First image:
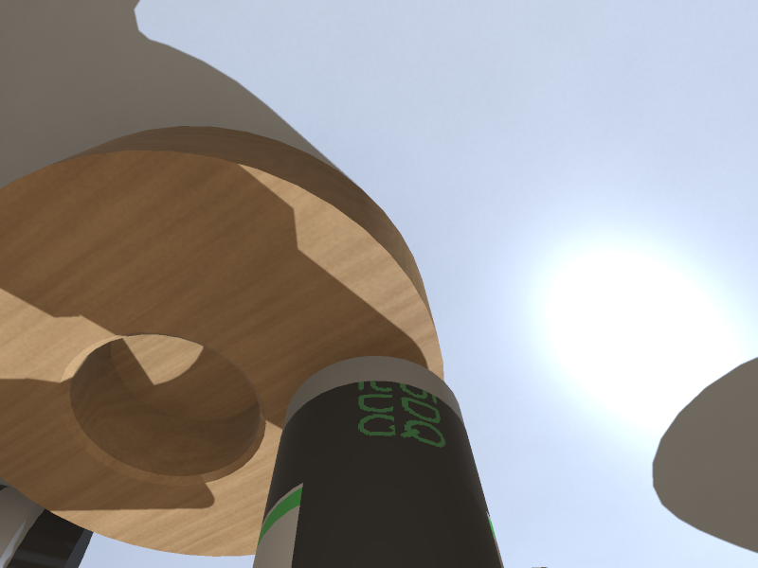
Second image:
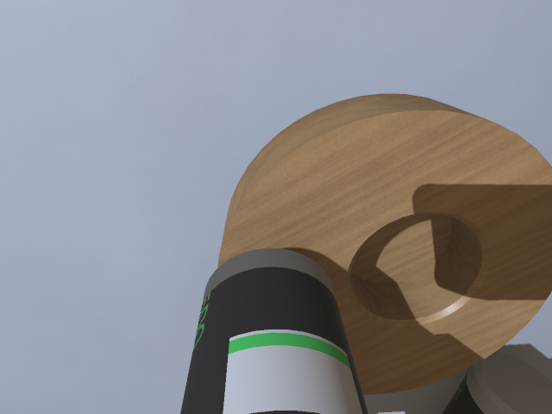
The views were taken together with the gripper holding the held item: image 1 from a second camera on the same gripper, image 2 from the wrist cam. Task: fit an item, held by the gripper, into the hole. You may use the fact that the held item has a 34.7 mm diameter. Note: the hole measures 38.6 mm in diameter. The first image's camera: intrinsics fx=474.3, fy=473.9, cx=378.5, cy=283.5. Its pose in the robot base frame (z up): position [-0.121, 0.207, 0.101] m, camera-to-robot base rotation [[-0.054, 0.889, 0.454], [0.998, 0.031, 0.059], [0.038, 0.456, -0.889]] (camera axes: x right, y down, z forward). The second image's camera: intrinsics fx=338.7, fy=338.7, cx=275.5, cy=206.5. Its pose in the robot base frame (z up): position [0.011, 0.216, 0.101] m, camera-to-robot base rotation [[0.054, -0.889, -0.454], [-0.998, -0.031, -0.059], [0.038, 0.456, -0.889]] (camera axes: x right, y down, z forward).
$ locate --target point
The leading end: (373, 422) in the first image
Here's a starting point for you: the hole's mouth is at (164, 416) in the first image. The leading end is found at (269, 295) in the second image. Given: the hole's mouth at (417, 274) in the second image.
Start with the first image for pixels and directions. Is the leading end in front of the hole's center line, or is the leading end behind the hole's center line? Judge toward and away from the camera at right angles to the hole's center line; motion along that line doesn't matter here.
in front
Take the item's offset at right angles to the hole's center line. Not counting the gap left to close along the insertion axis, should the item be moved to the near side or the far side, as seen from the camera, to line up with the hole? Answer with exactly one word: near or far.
far
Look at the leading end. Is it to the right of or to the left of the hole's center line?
right
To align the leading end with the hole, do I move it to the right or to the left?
left
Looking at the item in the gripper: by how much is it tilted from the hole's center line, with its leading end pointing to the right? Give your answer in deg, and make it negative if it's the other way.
+0.8
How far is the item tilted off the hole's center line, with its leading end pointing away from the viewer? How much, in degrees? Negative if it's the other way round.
+1.2
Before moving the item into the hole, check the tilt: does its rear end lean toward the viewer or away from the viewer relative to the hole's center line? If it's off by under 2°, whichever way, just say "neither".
neither
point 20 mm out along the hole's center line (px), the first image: (122, 499)
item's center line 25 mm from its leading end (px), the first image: (376, 537)
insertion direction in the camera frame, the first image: [-0.04, -0.46, 0.89]
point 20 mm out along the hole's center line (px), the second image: (452, 328)
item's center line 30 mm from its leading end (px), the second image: (273, 403)
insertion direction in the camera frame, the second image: [-0.04, -0.46, 0.89]
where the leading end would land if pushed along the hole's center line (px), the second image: (268, 283)
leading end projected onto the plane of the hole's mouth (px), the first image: (372, 404)
